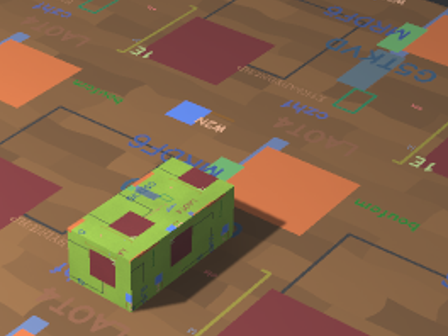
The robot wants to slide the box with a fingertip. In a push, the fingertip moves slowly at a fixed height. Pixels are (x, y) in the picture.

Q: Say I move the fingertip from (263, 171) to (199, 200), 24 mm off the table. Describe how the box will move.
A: It slides along with almost no turn.
